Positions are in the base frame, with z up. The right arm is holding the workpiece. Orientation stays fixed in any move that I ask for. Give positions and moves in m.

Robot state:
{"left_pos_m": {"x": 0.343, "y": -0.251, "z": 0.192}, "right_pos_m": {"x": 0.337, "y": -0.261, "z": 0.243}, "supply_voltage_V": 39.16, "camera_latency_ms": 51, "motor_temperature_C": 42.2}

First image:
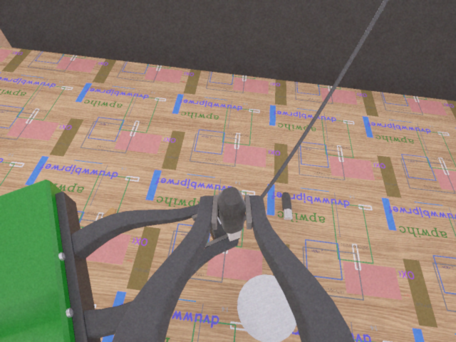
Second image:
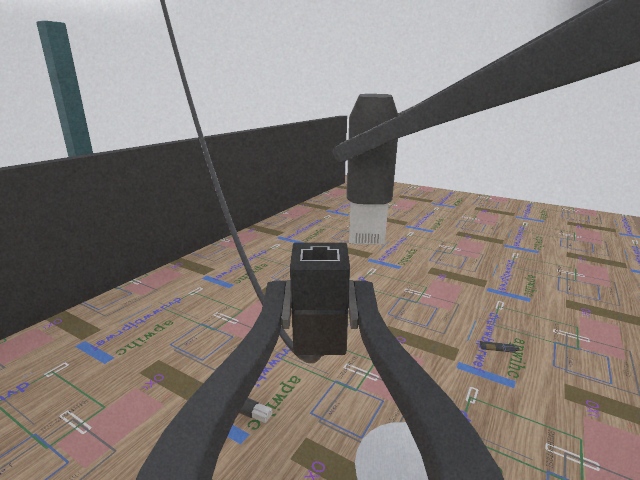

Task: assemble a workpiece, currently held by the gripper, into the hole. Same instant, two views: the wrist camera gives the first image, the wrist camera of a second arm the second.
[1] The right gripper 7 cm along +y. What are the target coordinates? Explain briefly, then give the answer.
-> Now at {"x": 0.337, "y": -0.261, "z": 0.243}
Move by {"x": 0.000, "y": 0.070, "z": 0.000}
x: 0.337 + 0.000 = 0.337
y: -0.261 + 0.070 = -0.191
z: 0.243 + 0.000 = 0.243
Answer: {"x": 0.337, "y": -0.191, "z": 0.243}
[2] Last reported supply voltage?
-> 39.16 V
